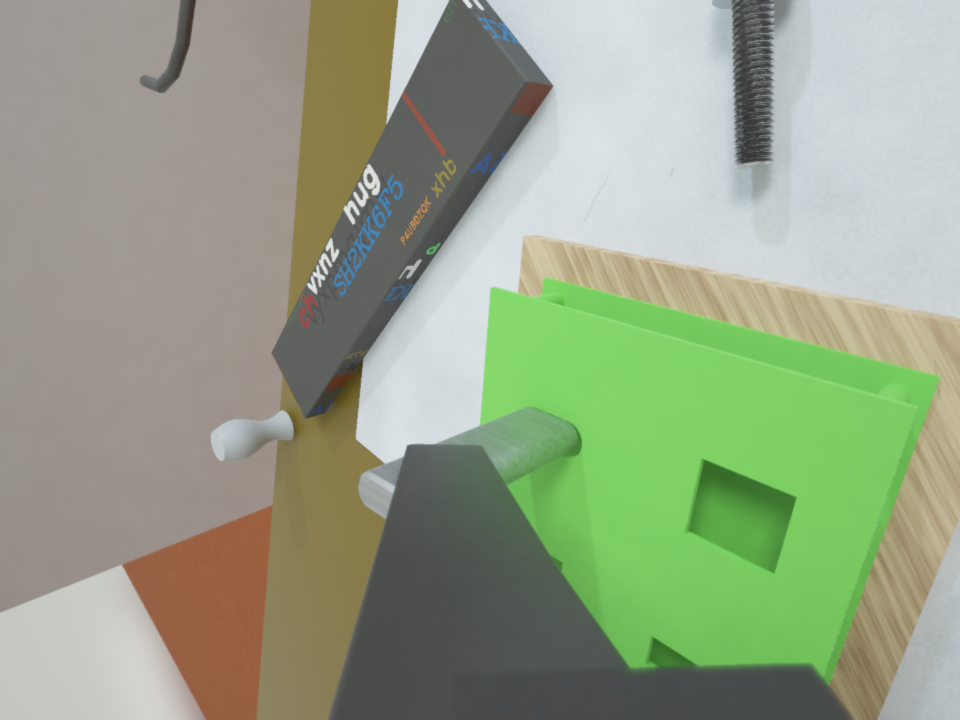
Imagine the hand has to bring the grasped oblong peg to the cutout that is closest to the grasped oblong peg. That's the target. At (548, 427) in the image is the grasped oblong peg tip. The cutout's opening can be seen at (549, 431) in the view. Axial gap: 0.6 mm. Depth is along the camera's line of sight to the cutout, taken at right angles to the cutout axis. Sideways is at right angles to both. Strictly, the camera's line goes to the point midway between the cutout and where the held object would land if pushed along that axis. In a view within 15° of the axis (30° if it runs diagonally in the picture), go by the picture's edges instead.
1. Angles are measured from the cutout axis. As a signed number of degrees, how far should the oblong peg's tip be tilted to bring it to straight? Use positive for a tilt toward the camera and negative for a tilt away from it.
+3°

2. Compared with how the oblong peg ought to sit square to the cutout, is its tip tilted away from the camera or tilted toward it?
Away from the camera

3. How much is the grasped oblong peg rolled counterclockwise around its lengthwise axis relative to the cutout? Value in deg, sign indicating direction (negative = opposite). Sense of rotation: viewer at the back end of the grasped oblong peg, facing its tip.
0

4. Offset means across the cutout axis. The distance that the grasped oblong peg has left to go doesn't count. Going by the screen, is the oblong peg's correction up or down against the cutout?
The correction is down on the screen.

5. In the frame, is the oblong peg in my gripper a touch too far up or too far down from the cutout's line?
up
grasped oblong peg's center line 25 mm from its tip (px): (483, 458)
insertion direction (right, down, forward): [0.69, -0.20, 0.69]
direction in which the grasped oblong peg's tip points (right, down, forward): [0.65, -0.18, 0.73]
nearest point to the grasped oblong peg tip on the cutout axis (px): (548, 432)
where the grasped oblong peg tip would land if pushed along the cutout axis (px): (550, 427)
